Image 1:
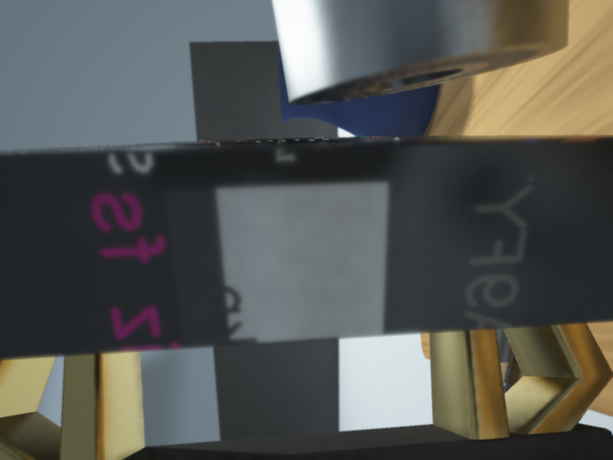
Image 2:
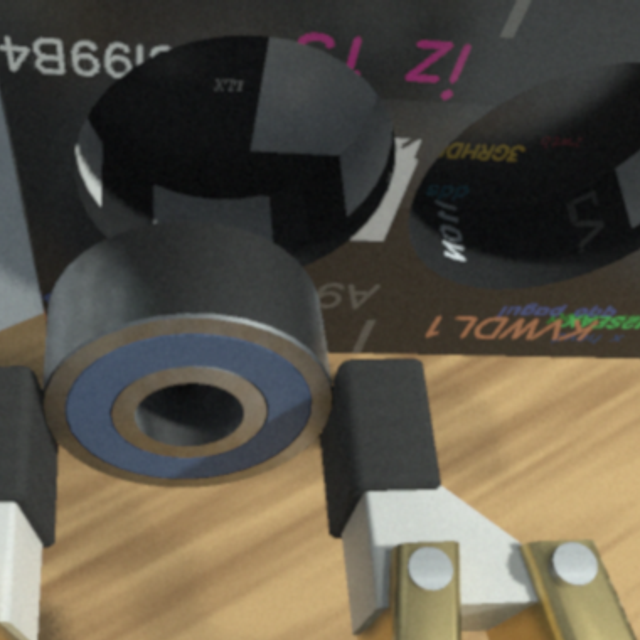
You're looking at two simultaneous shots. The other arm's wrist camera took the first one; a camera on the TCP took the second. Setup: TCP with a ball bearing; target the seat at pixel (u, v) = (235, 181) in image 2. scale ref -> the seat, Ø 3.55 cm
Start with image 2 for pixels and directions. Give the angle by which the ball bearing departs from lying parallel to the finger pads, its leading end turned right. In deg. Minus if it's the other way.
-1

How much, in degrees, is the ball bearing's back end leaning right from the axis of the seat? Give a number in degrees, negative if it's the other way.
+1

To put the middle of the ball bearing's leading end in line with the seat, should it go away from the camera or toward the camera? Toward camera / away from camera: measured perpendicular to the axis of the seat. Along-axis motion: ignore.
toward

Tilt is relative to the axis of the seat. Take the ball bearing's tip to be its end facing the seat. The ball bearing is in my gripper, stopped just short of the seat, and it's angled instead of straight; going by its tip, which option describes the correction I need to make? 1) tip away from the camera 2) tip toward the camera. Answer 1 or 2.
2

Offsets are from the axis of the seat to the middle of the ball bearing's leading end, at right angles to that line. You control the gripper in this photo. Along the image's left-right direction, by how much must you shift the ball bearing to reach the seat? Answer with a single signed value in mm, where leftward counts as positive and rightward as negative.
-6.8 mm
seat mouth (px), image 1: (287, 141)
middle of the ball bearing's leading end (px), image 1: (412, 80)
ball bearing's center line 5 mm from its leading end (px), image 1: (409, 41)
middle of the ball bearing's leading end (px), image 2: (185, 329)
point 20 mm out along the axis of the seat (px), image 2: (245, 334)
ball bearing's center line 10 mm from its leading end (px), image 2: (188, 392)
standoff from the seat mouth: 7.8 mm
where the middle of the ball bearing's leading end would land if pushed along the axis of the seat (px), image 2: (184, 279)
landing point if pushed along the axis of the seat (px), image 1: (409, 138)

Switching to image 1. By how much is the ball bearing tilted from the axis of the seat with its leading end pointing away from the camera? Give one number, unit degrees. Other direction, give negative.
+1
